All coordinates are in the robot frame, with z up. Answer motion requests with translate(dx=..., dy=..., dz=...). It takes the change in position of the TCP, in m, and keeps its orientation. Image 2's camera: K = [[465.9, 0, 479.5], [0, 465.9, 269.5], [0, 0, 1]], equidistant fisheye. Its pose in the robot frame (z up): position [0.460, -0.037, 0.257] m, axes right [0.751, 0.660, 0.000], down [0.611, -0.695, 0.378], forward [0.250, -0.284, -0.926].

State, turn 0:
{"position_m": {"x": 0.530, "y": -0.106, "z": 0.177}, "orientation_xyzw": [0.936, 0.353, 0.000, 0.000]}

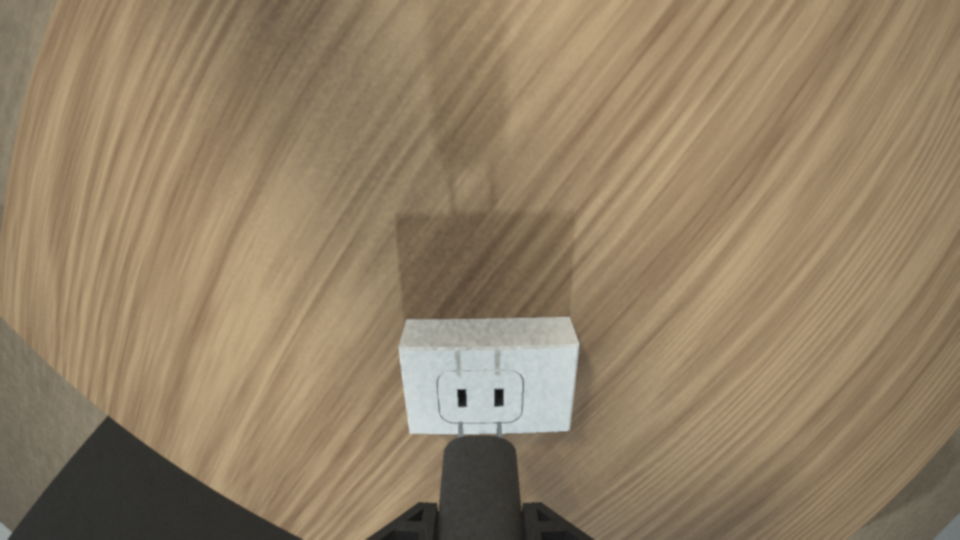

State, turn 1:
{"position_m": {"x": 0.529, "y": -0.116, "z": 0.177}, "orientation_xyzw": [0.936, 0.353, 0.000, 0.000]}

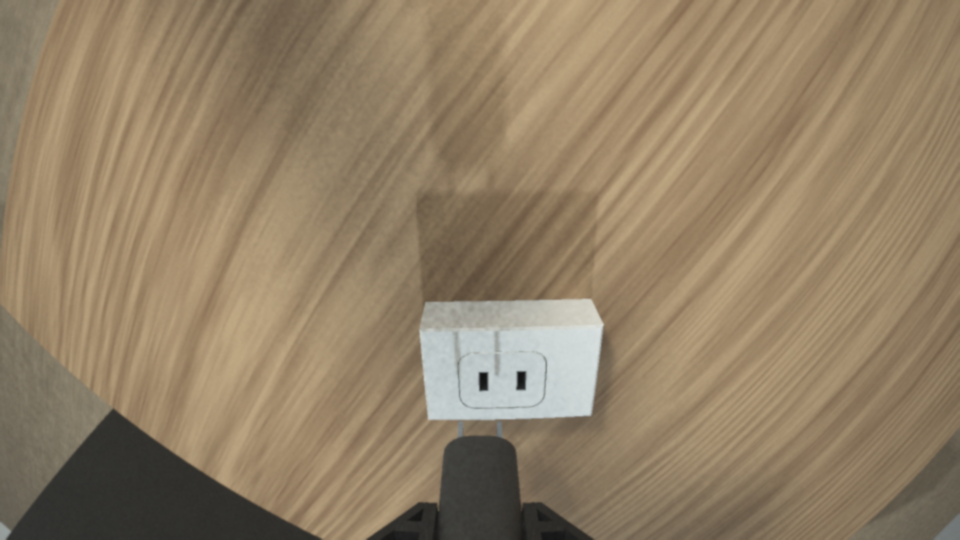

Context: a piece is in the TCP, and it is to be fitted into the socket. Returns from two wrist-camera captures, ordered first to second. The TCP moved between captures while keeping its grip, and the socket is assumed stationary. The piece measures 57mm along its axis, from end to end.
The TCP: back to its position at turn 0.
translate(dx=0.001, dy=0.010, dz=0.000)
